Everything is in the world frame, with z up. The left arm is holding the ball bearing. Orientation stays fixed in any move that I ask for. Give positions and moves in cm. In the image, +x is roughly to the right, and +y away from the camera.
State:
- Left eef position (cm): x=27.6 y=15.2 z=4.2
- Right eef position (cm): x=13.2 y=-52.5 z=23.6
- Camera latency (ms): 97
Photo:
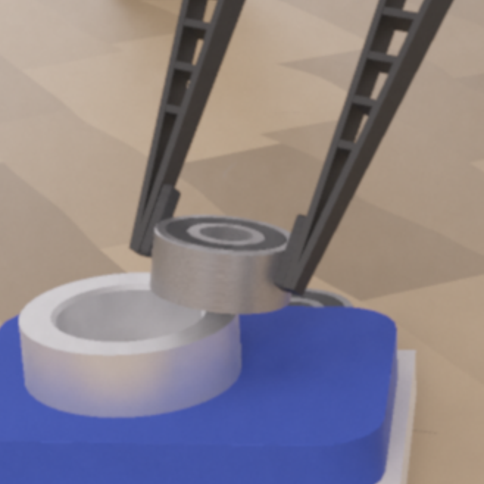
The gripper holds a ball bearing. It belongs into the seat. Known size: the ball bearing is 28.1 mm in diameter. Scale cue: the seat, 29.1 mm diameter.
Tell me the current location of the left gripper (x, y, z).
x=27.6 y=15.2 z=4.2
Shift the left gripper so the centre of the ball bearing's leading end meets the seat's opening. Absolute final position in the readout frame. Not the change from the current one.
x=25.8 y=15.2 z=4.0
